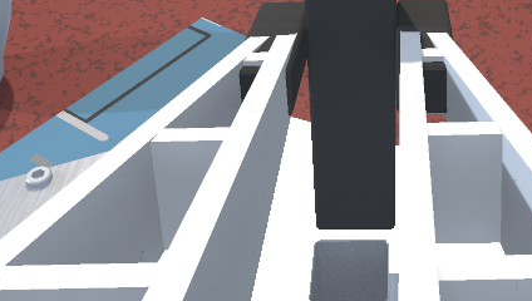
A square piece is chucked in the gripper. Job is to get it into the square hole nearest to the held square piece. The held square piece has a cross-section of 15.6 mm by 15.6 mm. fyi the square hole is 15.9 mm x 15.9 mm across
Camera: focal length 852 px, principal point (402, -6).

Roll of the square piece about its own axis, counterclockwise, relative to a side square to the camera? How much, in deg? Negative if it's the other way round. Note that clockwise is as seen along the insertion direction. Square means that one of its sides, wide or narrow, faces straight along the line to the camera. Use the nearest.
-3
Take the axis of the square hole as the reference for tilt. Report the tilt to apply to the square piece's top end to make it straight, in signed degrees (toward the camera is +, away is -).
+5°
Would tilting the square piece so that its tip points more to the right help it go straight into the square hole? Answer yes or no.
yes
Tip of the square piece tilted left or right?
Left
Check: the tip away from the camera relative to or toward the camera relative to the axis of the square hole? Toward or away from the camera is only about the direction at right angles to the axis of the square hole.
Away
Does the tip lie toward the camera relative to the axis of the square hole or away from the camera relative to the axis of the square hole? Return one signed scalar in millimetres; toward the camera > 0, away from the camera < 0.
-3.2
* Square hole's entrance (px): (350, 269)
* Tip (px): (356, 202)
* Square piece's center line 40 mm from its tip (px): (353, 34)
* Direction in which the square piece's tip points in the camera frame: [-0.01, 0.88, 0.47]
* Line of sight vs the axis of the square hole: 39°
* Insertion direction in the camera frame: [0.01, 0.84, 0.55]
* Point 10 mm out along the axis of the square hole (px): (347, 237)
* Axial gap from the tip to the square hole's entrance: 16.7 mm
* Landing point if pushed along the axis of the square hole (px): (360, 256)
